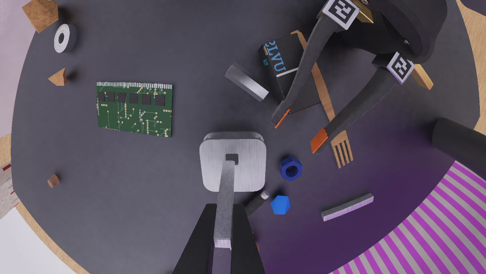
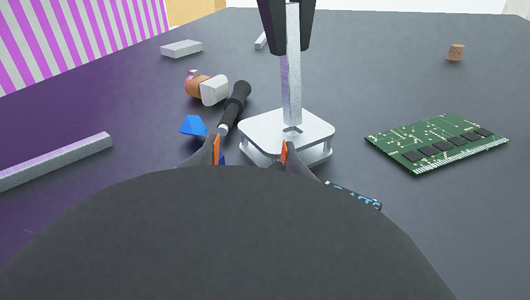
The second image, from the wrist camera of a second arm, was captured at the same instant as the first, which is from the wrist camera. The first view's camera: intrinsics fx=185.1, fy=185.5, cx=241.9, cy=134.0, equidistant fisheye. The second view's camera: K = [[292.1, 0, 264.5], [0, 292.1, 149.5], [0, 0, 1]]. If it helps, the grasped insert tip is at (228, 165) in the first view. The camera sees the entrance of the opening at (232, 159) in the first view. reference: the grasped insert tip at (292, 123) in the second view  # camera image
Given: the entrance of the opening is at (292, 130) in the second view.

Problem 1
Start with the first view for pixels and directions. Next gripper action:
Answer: Swing the grasped insert's tail end 7 degrees to the near side, pivoting on its leading end. Roll it 3 degrees counterclockwise, as seen from its tail end. Move the grasped insert 2.1 mm right and 3.5 mm to the near side. Then guide it straight in.
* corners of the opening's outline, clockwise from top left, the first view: (225, 154), (238, 153), (238, 165), (226, 165)
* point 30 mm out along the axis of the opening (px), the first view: (230, 179)
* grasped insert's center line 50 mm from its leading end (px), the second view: (289, 44)
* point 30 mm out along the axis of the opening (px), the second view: (294, 87)
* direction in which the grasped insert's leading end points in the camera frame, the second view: [0.09, 0.87, 0.48]
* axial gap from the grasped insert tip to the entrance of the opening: 3.1 mm
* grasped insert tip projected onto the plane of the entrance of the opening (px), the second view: (292, 127)
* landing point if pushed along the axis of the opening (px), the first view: (229, 163)
